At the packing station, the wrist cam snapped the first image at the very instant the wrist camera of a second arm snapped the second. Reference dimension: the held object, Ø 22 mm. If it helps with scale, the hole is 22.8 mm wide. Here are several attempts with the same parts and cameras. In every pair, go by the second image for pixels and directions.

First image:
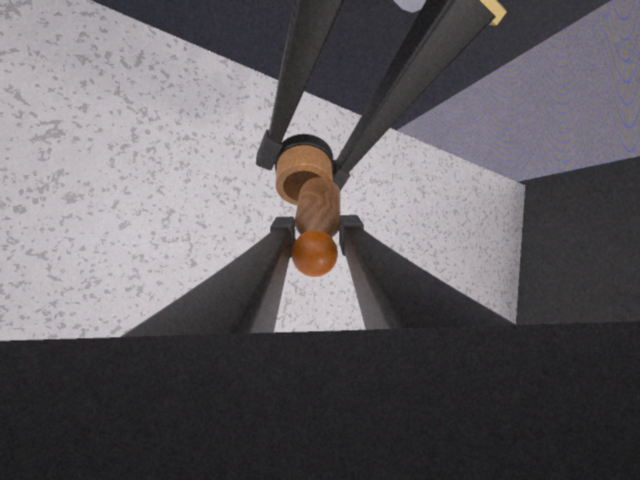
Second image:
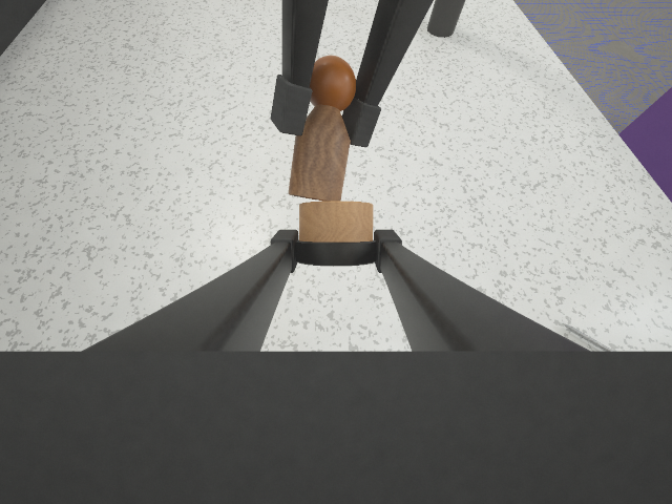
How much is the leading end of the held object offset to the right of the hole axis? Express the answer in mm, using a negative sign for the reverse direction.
-9.1
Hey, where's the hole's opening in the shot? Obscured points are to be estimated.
(336, 204)

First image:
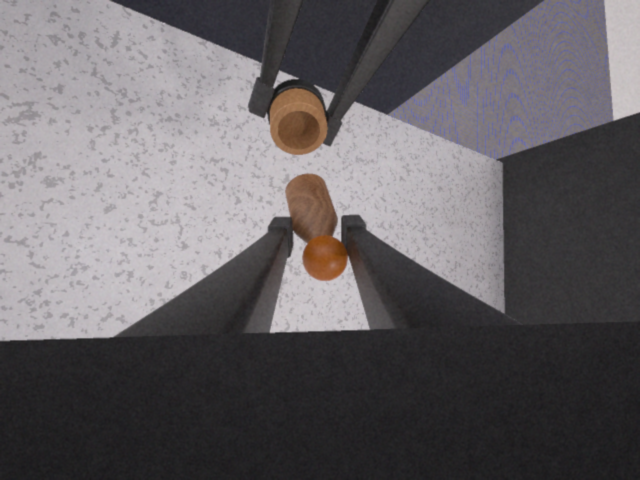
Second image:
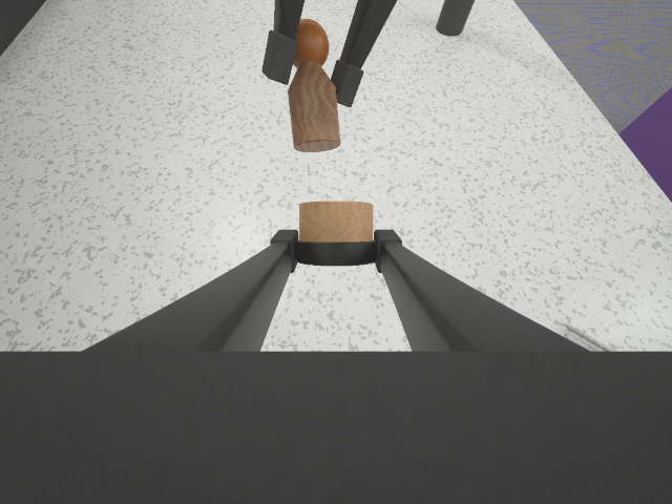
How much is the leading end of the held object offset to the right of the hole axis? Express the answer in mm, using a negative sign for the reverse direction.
-8.2
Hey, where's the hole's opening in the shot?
(336, 204)
